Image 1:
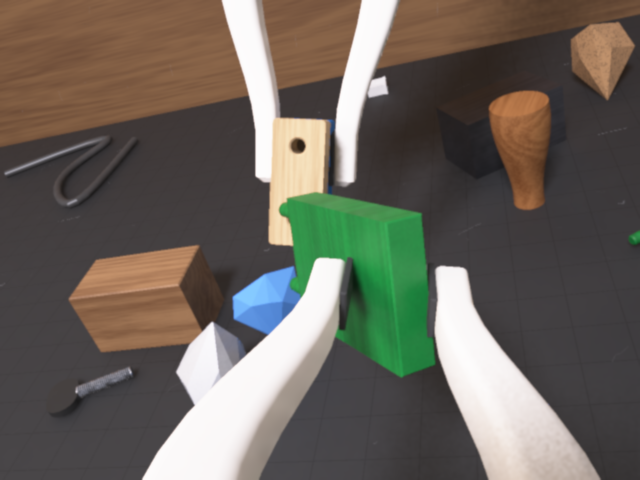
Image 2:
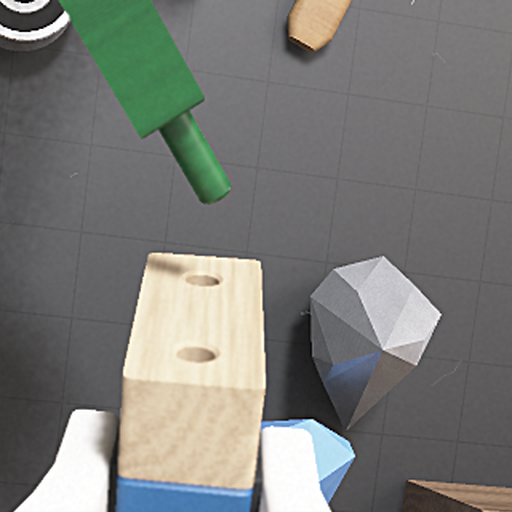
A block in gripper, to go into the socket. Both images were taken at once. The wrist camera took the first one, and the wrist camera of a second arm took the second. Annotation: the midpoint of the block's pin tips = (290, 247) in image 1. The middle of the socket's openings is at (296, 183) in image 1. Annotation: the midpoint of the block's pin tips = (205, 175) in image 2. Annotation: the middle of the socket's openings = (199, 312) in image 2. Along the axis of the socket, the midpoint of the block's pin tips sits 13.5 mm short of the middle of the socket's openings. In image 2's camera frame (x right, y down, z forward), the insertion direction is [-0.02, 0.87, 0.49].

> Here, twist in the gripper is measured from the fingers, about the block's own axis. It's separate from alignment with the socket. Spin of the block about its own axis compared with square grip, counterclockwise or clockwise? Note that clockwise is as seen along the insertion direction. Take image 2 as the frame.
counterclockwise

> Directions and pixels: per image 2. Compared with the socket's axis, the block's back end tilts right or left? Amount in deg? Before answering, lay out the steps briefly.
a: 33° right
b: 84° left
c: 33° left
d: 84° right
Tip at (205, 175)
20 mm back along its center line: (136, 55)
If it were straight, that would be at (217, 34)
The difference has a component of 79.2 px left
At about 7.23 px/mm, that's 79.2 / 7.23 = 11.0 mm
Its back end leans asin(11.0 / 20) = 33° that way, so its tip points right
Final answer: c

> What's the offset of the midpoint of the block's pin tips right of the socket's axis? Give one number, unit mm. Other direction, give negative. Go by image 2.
-0.8

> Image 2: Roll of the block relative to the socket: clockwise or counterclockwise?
counterclockwise

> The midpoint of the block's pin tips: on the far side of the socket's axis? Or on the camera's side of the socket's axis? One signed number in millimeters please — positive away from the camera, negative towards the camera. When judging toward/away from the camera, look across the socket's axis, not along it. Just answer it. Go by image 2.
18.4
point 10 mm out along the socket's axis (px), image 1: (291, 186)
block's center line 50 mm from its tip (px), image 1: (373, 281)
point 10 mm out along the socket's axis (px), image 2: (205, 244)
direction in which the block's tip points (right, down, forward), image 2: [0.53, 0.76, 0.38]
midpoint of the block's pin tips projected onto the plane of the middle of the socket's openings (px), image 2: (198, 261)
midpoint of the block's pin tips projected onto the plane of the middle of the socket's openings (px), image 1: (297, 239)
